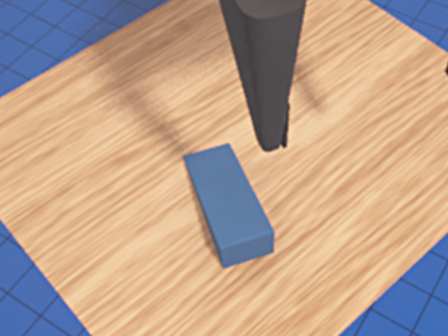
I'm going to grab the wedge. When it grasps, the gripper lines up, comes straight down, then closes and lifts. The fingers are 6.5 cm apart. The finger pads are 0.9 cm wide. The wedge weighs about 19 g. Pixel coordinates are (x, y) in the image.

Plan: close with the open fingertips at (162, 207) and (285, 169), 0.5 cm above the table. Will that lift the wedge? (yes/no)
yes
